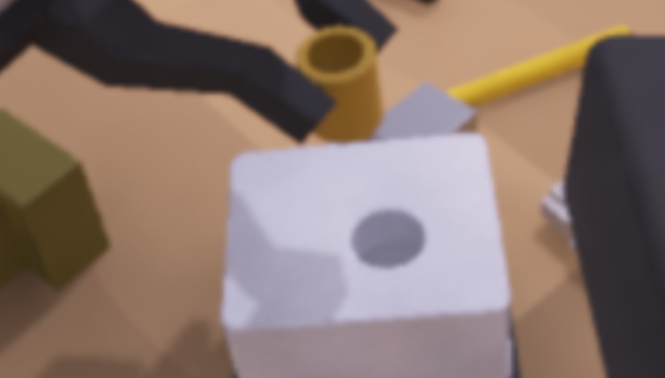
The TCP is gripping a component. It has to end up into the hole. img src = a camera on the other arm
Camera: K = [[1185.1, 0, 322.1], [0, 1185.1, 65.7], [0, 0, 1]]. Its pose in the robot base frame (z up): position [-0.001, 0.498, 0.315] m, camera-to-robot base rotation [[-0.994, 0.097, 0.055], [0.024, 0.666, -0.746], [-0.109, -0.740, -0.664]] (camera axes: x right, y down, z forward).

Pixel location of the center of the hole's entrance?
(387, 237)
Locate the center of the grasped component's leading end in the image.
(345, 115)
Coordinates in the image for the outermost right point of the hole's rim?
(424, 233)
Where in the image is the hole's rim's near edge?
(391, 267)
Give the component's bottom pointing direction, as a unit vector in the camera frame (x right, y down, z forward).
[0.13, 0.71, 0.69]
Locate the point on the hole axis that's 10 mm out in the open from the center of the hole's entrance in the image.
(384, 209)
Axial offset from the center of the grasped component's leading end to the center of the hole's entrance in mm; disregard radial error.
34 mm
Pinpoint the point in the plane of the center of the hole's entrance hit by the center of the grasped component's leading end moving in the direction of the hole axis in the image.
(359, 217)
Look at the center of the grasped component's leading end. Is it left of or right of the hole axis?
left
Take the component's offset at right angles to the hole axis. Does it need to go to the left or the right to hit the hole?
right
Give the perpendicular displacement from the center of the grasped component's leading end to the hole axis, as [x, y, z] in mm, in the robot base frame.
[-6.3, 7.1, 0.0]
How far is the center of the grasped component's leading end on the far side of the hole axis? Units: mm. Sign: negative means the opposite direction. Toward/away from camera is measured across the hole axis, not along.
7
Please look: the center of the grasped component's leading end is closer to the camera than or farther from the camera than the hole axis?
farther
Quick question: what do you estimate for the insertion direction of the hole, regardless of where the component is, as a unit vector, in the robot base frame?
[0.00, 0.00, -1.00]
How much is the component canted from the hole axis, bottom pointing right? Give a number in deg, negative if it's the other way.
1.3
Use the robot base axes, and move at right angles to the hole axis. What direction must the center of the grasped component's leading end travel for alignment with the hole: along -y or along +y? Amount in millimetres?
7 mm +y
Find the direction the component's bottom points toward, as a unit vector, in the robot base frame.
[-0.02, -0.03, -1.00]
